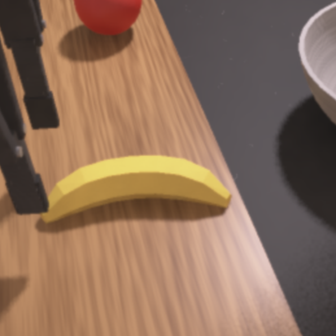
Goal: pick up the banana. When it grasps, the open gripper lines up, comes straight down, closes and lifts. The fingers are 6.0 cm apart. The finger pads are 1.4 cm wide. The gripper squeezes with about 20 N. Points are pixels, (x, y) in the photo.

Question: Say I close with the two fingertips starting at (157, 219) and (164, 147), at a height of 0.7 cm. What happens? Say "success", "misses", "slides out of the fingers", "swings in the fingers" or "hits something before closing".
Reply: success
